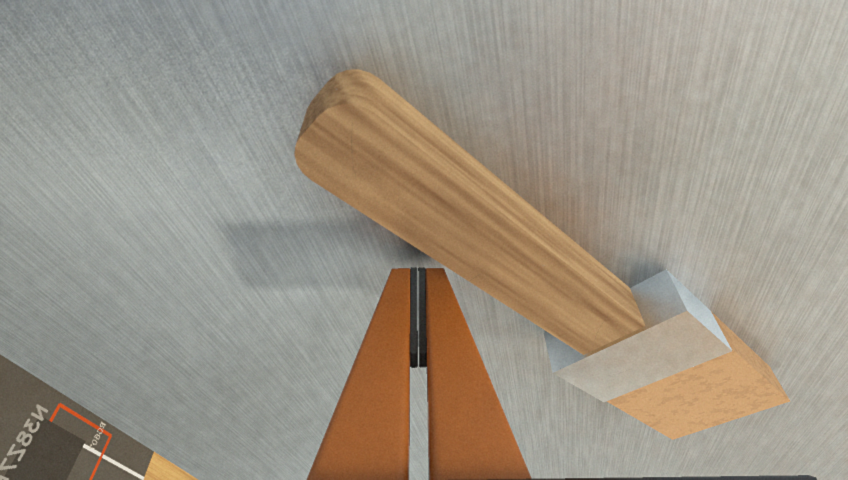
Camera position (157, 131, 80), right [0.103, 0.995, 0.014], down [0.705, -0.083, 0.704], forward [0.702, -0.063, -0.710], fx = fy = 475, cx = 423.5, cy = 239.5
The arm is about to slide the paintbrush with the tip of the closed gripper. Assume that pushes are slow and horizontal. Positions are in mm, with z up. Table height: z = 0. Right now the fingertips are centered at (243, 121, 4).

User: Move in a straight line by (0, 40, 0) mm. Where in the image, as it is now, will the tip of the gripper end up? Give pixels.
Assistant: (585, 262)

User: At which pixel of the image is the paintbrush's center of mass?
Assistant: (610, 325)

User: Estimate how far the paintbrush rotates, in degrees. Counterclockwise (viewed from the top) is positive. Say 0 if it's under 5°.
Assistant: -19
